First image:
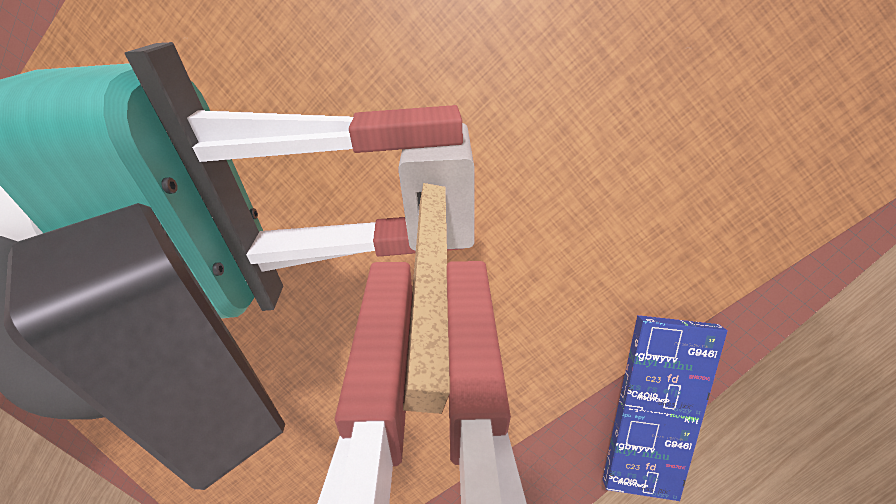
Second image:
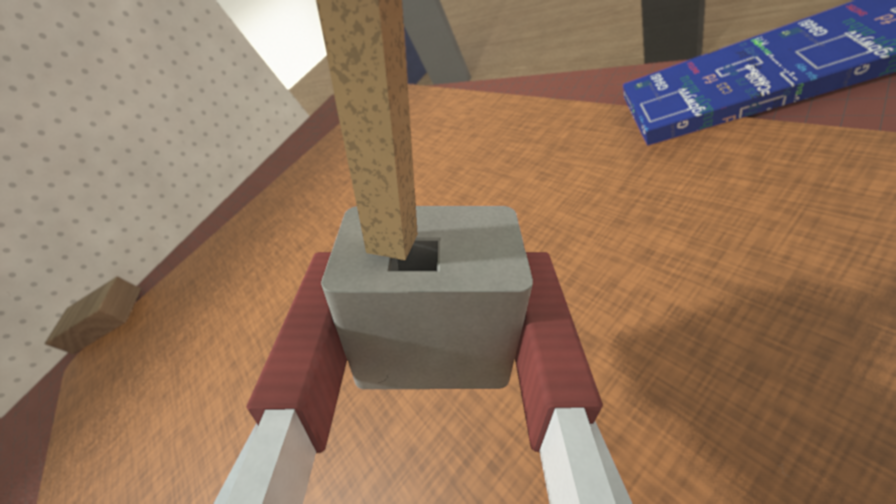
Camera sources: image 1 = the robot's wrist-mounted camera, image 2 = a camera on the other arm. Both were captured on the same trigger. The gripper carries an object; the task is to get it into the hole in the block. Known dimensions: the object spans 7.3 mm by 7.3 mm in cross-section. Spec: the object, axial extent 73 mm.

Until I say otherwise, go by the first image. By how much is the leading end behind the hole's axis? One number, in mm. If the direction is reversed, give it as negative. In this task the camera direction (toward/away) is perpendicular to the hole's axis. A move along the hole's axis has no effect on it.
-4
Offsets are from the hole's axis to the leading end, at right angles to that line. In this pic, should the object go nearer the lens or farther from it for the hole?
Farther
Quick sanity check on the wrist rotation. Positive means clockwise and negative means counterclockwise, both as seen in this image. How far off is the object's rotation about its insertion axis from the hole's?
14°
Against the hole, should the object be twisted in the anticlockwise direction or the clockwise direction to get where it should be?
anticlockwise
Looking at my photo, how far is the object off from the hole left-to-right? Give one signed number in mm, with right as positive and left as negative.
+1 mm
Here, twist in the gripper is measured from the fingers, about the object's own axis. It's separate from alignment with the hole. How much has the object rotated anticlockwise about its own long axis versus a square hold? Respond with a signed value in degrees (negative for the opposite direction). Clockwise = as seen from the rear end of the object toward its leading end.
-11
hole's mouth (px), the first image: [429, 203]
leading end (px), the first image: [432, 194]
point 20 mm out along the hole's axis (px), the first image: [428, 237]
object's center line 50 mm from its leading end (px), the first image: [428, 304]
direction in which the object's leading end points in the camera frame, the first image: [-0.02, -0.62, 0.79]
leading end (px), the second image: [392, 243]
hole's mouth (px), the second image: [415, 253]
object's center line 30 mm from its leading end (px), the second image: [369, 65]
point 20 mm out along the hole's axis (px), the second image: [407, 152]
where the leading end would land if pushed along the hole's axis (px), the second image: [393, 249]
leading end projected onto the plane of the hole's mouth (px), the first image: [432, 192]
